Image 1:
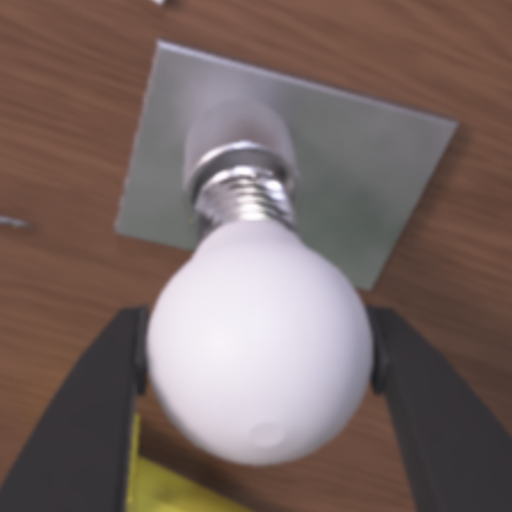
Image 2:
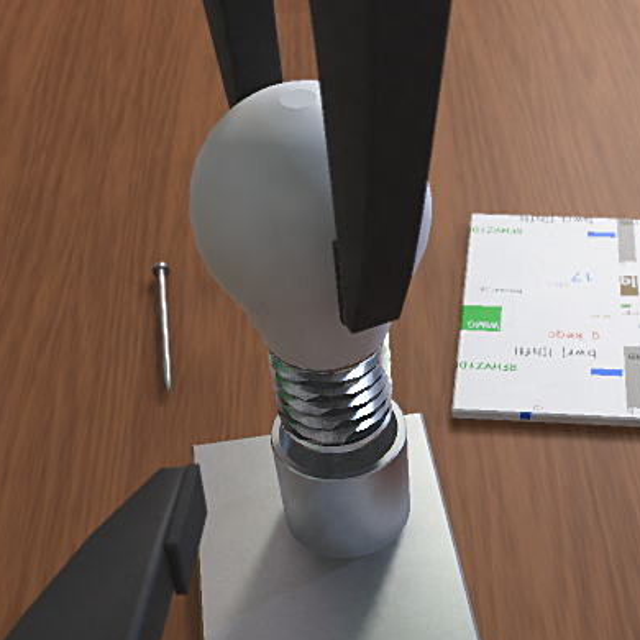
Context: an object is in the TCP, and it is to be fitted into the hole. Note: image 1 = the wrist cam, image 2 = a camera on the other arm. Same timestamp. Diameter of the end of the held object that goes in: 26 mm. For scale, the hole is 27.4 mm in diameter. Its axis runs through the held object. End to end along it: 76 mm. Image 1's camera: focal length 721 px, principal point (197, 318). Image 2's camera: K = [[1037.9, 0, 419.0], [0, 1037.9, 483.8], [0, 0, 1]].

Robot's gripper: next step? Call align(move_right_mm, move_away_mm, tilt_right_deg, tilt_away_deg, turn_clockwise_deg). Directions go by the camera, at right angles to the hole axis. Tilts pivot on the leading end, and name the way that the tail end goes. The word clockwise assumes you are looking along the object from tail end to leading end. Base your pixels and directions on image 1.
align(0.0, 0.0, 0, 0, 0)
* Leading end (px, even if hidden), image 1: (244, 209)
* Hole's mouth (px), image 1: (243, 199)
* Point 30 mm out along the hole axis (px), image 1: (249, 265)
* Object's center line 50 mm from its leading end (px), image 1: (256, 336)
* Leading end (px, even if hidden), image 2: (336, 414)
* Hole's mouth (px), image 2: (338, 429)
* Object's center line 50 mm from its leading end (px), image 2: (314, 228)
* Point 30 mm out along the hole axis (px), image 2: (326, 328)
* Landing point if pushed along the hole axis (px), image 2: (338, 429)
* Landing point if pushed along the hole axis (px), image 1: (243, 199)
